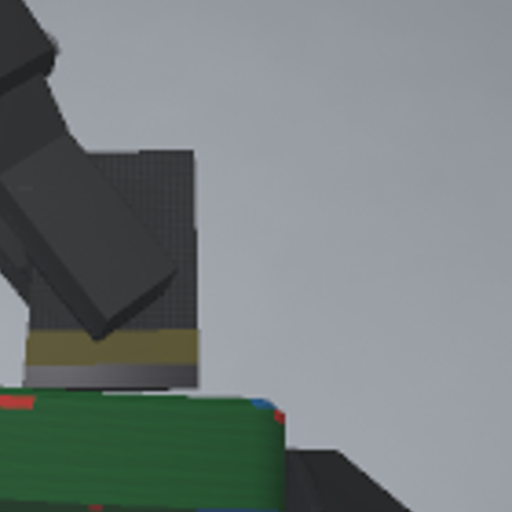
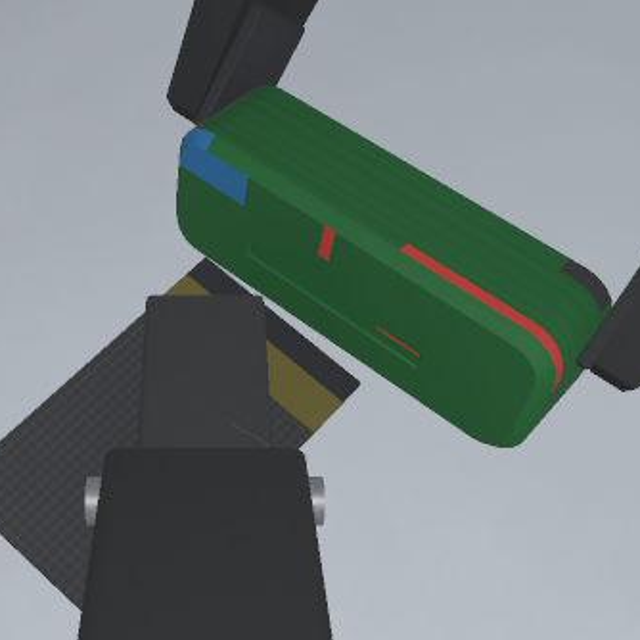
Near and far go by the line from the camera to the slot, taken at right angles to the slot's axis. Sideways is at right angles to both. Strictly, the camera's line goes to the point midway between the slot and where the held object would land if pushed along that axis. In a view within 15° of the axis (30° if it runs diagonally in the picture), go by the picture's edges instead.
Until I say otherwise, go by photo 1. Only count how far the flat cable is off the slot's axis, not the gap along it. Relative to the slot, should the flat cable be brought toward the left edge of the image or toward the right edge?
It should be brought toward the left edge.

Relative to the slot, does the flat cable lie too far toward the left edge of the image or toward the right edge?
It lies too far toward the right edge.

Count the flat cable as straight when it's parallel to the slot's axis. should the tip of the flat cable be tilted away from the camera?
yes

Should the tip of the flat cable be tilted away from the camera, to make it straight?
Yes

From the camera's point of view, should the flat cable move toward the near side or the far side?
Toward the near side.

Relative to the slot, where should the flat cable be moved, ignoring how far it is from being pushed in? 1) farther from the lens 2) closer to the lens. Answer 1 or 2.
2

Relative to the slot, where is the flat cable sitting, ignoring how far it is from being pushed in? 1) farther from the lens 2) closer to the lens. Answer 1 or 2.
1
